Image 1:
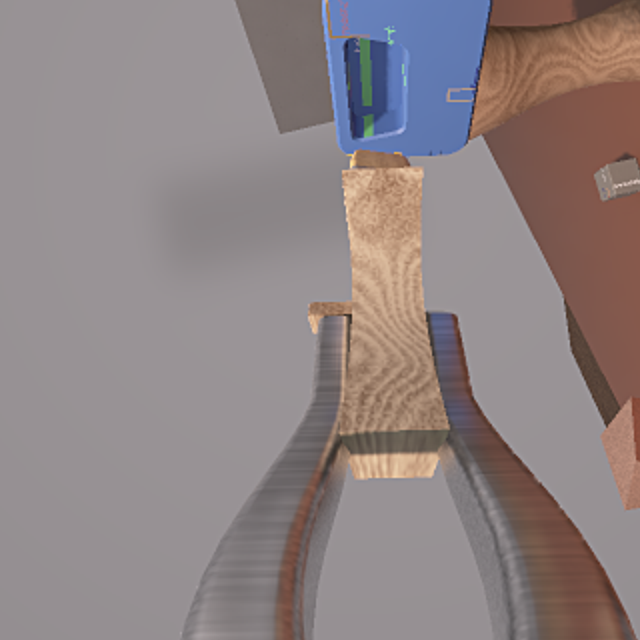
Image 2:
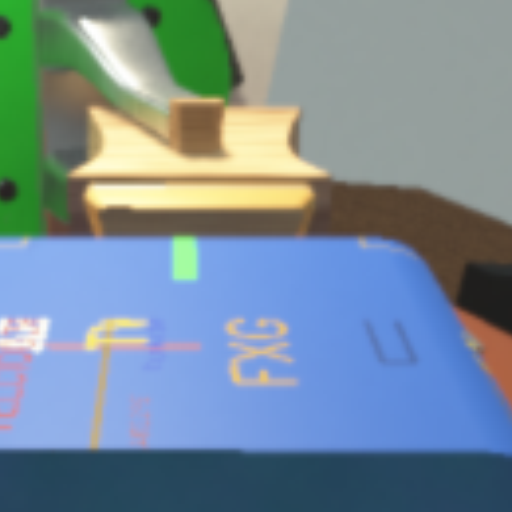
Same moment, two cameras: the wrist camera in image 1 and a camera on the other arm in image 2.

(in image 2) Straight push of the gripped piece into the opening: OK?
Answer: Yes. It's lined up and straight, so push it straight in.
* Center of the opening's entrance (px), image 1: (377, 94)
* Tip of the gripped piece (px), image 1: (381, 191)
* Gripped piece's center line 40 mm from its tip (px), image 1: (390, 394)
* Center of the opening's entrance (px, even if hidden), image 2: (206, 324)
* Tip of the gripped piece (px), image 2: (200, 240)
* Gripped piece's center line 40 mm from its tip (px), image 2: (194, 160)
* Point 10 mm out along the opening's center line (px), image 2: (203, 290)
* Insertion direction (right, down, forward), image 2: [-0.01, 0.31, -0.95]
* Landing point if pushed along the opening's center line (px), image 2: (206, 324)
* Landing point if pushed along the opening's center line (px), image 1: (377, 94)
